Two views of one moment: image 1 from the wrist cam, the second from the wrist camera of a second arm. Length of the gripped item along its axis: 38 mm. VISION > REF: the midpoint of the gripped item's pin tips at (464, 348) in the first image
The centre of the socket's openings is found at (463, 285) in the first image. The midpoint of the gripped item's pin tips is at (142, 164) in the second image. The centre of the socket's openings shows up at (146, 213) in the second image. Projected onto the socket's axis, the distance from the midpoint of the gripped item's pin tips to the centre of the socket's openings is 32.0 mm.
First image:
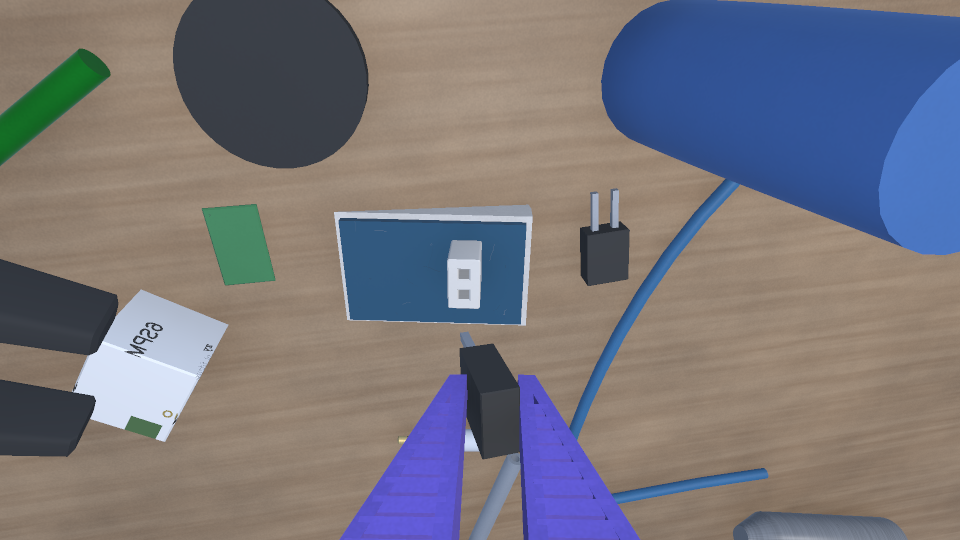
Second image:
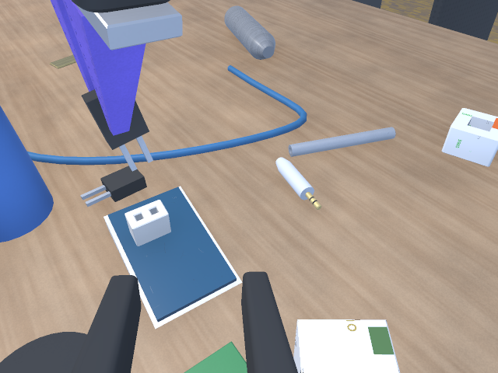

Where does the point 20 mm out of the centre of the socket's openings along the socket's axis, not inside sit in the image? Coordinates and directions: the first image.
(459, 316)

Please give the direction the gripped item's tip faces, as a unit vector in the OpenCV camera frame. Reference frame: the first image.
[-0.24, -0.29, 0.93]

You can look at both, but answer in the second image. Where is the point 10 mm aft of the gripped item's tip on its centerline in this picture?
(133, 147)

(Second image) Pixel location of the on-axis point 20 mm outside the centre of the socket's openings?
(140, 188)

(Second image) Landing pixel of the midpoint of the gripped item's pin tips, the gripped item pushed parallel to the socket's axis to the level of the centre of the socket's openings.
(151, 207)

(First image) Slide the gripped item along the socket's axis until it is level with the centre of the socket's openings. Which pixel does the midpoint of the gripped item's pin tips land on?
(470, 293)

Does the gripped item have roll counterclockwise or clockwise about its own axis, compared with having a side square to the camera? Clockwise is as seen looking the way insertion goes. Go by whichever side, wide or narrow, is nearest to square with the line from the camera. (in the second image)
Counterclockwise

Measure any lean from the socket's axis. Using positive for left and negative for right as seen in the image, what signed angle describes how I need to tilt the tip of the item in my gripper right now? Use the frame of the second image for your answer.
12°

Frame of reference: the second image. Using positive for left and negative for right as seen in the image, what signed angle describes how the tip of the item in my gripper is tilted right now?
-12°

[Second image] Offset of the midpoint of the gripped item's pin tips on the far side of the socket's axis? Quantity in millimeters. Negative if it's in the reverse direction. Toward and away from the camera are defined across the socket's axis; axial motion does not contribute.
+3

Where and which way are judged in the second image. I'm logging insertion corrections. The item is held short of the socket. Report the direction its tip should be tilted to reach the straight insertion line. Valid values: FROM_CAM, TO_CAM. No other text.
FROM_CAM

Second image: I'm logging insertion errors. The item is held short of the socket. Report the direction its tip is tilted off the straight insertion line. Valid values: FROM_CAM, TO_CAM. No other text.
TO_CAM

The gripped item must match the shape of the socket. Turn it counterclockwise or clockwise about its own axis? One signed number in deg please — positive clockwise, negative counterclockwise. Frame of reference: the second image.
+2
